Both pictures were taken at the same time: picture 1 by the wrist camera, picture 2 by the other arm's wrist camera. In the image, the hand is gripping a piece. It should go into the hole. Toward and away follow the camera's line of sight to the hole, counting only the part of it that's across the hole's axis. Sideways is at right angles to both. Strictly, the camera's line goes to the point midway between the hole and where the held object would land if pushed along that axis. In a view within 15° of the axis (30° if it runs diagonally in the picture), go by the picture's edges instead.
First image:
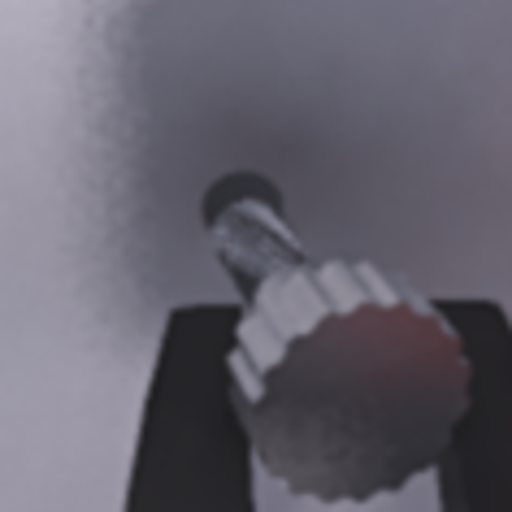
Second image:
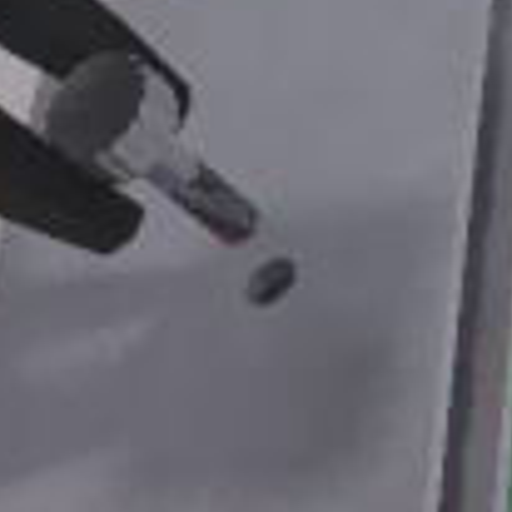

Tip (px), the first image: (247, 234)
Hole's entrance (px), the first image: (242, 211)
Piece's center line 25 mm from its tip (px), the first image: (348, 384)
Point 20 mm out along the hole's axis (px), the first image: (257, 310)
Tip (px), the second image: (241, 225)
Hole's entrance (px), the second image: (270, 281)
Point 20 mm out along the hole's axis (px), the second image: (183, 174)
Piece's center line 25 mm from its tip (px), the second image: (111, 119)
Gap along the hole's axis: 10.2 mm
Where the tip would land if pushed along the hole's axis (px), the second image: (284, 278)
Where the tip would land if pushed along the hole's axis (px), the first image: (240, 189)
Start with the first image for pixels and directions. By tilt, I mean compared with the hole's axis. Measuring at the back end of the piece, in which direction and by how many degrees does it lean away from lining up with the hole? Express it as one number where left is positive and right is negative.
-11°
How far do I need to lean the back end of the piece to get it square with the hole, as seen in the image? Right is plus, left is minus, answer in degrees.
-11°
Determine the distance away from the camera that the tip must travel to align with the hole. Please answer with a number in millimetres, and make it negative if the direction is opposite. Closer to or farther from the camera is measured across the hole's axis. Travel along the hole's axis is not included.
2.1
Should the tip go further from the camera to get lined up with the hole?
Yes
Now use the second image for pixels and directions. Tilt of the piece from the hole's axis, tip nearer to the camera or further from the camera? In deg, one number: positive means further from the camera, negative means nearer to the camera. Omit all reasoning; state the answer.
8
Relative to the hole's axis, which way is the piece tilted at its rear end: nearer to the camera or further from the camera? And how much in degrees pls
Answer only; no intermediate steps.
Nearer, 8 degrees
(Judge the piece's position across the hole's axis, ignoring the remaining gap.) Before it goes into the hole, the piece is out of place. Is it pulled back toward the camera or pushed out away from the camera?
Pulled back
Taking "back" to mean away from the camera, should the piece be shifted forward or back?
back
